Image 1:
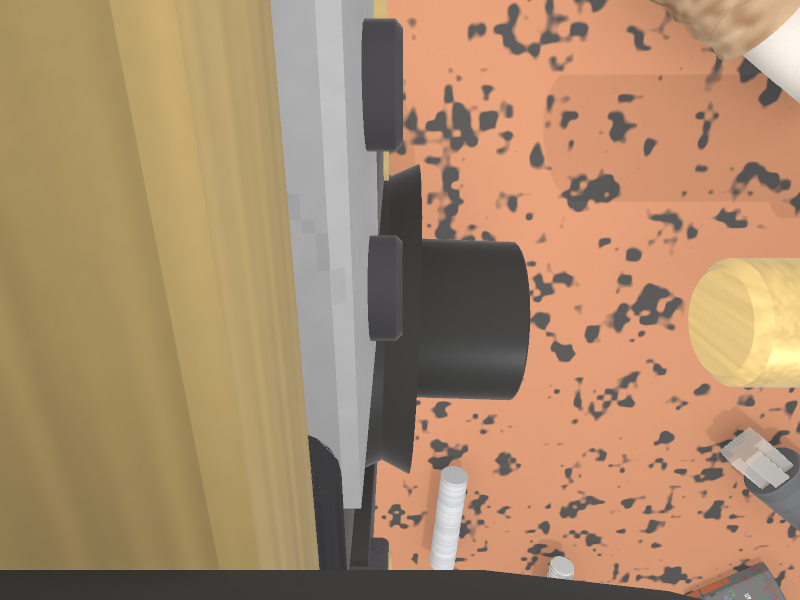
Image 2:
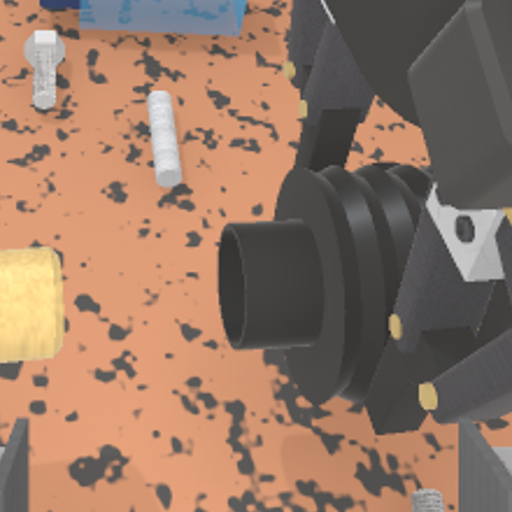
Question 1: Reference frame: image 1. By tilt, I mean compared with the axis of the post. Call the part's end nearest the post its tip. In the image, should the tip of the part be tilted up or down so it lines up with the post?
up
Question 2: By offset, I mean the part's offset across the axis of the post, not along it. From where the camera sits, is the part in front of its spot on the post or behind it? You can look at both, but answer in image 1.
in front
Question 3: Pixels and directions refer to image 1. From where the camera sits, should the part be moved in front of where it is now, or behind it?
behind
